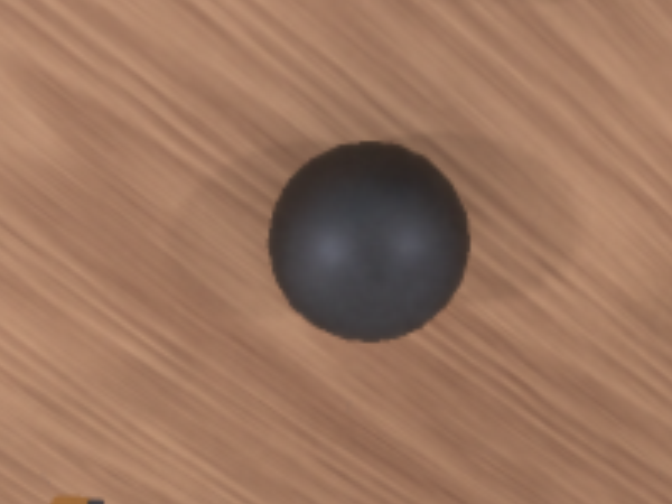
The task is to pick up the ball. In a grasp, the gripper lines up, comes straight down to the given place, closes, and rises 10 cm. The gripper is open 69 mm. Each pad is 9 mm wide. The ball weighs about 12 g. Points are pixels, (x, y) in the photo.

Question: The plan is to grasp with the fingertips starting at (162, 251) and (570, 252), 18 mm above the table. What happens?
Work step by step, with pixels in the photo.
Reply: Way in: clear.
The fingers overlap it by 15 mm from their tips.
Width at the pads: 33 mm
Once gripped, the pads press on it about 10° from head-on.
Weight: about 12 g
Center of mass: (369, 241), 1 mm horizontally from the middle of where it's gripped
The pads can hold that.
Answer: It's held firmly, and lifts cleanly.
